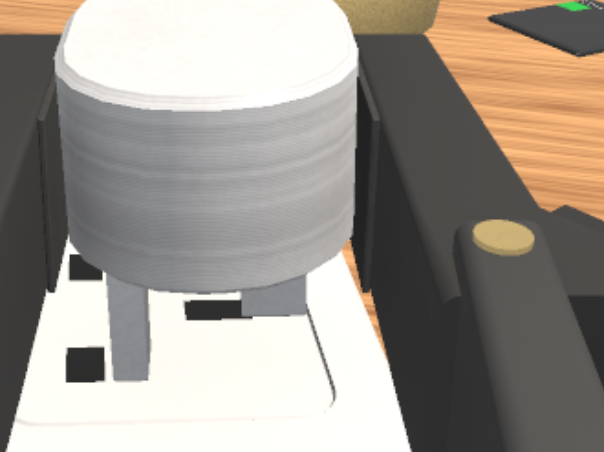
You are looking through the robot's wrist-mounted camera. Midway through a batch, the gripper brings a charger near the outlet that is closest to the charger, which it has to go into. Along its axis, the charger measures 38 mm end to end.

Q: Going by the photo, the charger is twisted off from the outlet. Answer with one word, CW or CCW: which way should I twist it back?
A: CCW
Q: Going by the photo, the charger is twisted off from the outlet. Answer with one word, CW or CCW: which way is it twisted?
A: CW
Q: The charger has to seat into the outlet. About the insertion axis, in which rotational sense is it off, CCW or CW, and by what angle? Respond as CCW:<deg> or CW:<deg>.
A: CW:5.8
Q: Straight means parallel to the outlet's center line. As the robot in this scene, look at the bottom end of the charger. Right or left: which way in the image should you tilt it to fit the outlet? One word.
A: left
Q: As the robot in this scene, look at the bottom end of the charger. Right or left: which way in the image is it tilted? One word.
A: right
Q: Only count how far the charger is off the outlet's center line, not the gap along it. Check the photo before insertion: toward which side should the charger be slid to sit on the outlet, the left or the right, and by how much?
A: The left, 6.8 mm
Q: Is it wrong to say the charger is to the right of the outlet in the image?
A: No
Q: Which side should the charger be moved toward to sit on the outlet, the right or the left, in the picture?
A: left
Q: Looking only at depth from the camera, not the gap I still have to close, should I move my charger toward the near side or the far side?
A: Toward the far side.
